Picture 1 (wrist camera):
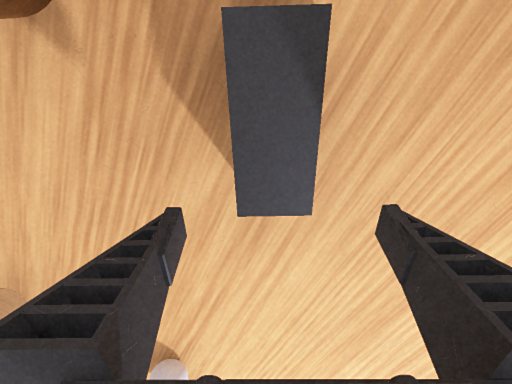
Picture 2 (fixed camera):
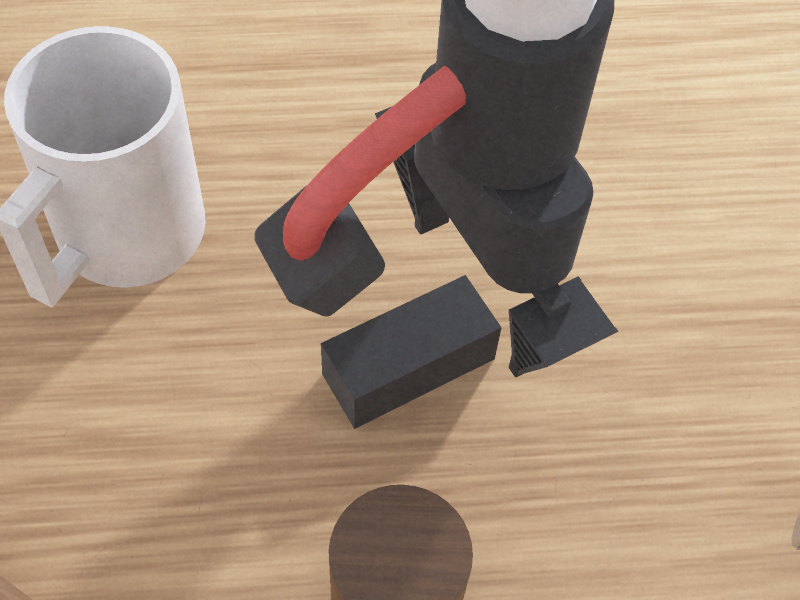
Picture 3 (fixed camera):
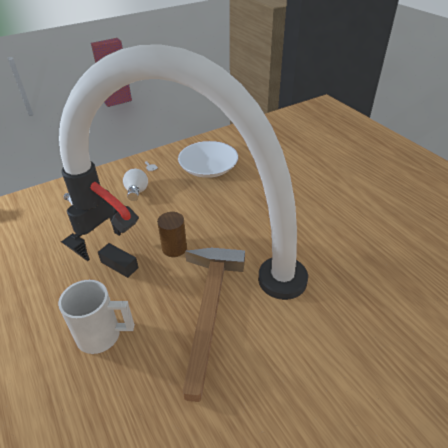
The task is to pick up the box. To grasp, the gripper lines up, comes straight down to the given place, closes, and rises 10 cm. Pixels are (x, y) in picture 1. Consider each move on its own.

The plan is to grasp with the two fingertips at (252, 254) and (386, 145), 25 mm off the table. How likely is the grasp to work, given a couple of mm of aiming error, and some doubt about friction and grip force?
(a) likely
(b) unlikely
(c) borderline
b

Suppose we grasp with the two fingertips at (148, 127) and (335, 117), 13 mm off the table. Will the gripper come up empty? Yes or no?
No

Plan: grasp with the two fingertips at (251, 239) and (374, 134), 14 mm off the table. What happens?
It slips out as the fingers close.

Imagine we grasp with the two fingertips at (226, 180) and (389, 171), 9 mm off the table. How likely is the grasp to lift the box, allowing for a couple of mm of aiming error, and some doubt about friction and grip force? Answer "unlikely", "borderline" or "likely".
likely

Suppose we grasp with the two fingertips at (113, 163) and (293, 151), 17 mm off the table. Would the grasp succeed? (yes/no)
no

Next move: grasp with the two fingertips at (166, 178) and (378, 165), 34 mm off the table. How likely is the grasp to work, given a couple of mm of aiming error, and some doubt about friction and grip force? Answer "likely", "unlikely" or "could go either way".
unlikely

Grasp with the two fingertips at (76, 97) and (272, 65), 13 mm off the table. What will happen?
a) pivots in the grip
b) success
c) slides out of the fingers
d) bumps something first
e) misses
d

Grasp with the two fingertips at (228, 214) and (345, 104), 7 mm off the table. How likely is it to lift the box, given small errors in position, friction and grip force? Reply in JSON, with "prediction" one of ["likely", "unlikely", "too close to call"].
{"prediction": "too close to call"}
